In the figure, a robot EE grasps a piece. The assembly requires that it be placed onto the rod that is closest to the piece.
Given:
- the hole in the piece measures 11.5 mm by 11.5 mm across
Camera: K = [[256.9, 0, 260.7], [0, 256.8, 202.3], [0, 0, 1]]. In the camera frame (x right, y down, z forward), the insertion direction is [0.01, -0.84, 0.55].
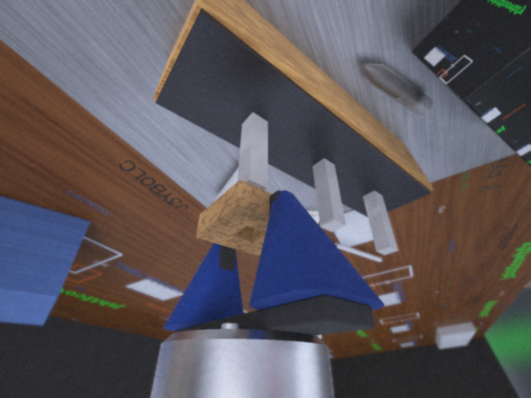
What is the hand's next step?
It's lined up and straight, so push it straight on.
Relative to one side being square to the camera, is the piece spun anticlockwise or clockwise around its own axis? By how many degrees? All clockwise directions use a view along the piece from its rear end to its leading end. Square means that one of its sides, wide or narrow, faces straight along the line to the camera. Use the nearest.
clockwise, 34°
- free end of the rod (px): (252, 189)
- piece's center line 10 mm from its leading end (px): (249, 231)
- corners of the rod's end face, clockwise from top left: (236, 190), (249, 179), (267, 188), (254, 198)
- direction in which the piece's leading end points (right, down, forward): [0.01, -0.84, 0.55]
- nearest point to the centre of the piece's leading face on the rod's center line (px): (251, 212)
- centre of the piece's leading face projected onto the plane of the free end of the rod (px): (251, 189)
